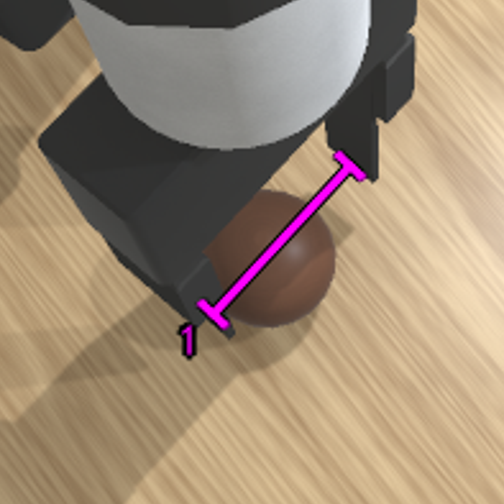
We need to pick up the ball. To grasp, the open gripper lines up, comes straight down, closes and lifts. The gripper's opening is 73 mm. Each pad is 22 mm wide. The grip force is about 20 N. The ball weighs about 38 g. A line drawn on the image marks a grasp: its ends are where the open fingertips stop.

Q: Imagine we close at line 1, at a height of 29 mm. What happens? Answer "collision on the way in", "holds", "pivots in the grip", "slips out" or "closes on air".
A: holds
